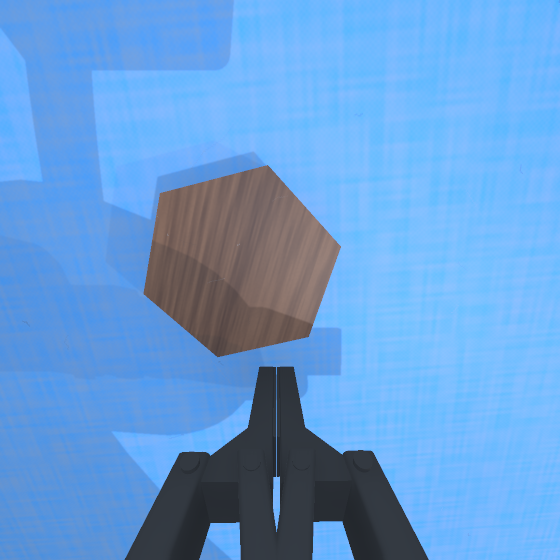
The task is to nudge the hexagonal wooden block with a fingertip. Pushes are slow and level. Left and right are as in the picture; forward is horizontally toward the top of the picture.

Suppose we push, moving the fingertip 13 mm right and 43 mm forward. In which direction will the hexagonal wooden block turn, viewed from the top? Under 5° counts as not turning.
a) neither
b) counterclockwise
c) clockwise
b

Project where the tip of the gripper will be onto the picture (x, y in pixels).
(314, 274)

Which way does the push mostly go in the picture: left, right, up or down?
up

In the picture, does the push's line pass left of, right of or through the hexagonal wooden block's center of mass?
Right of it
